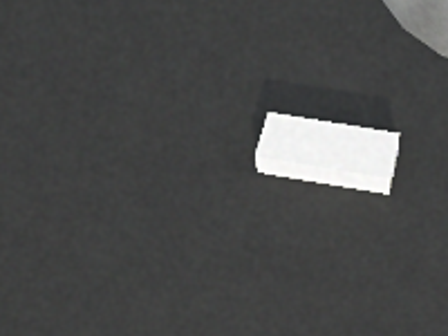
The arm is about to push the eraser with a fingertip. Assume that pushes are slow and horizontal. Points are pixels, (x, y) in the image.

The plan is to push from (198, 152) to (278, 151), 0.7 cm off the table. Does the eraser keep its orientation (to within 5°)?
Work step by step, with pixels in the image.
In the image, it goes mostly right.
The center of mass is at (328, 152).
The push's line passes through the center of mass.
Pushing right, through the center of mass, slides it with almost no turn.
Answer: Yes
